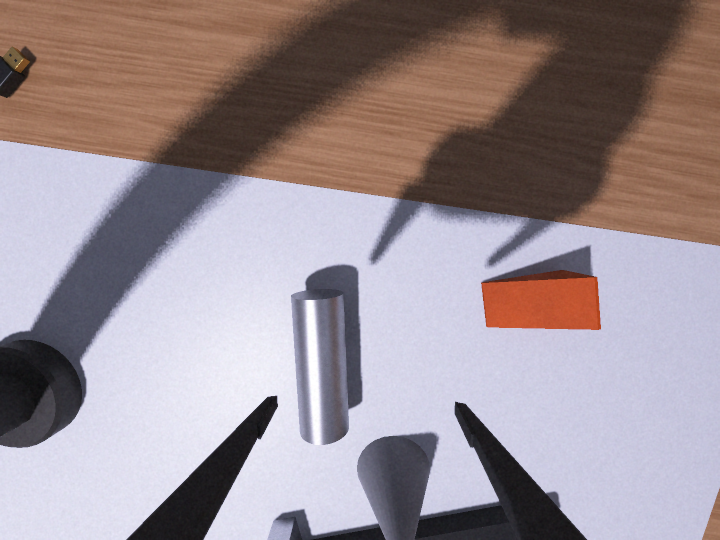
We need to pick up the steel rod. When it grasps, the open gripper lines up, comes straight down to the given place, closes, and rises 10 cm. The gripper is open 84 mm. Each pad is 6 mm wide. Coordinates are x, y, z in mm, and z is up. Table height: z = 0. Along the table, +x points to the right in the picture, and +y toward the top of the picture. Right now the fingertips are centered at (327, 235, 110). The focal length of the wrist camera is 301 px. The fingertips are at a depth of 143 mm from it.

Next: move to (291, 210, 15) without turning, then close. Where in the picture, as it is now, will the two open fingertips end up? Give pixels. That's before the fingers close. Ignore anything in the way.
(269, 362) and (374, 366)

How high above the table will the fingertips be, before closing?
15 mm

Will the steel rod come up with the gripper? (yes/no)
yes

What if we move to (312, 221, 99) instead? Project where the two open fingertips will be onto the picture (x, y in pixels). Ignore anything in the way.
(256, 413) and (418, 419)

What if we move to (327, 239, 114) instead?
(274, 398) and (457, 404)

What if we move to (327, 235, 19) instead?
(312, 335) and (421, 339)

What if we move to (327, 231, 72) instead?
(296, 371) and (436, 376)
